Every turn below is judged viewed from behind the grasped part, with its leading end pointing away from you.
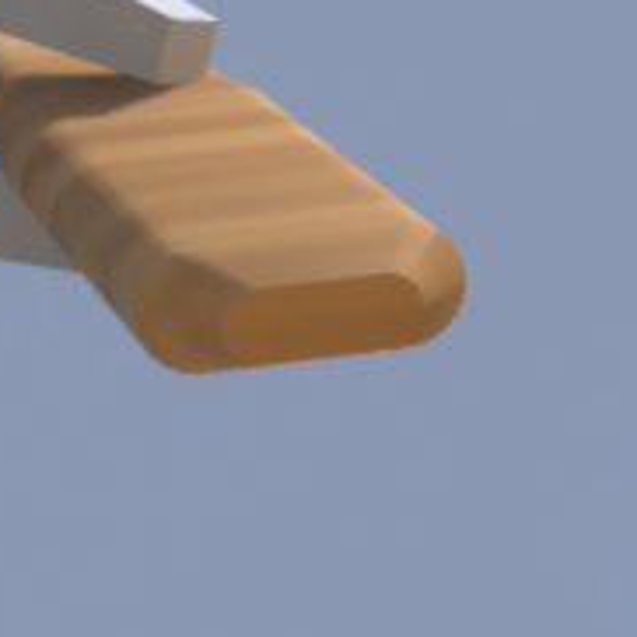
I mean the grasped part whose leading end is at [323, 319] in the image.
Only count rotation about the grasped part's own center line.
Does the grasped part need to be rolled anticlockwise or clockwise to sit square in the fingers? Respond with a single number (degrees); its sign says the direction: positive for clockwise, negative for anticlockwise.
-18
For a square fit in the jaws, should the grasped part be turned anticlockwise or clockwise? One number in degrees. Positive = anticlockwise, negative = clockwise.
18
